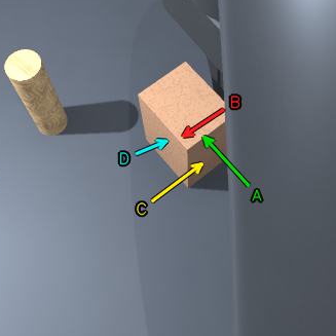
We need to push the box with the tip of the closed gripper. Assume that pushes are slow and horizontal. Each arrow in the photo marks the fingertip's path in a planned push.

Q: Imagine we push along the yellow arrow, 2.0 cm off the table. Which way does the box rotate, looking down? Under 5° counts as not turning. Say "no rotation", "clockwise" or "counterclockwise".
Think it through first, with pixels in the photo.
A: The push goes from [152, 200] to [201, 164].
In the photo, it goes mostly right.
The center of mass is at [186, 127]. Projected to the push's height, it's at [187, 139].
The push's line passes below the center of mass.
Pushing right, below the center of mass, turns it counterclockwise.
Answer: counterclockwise
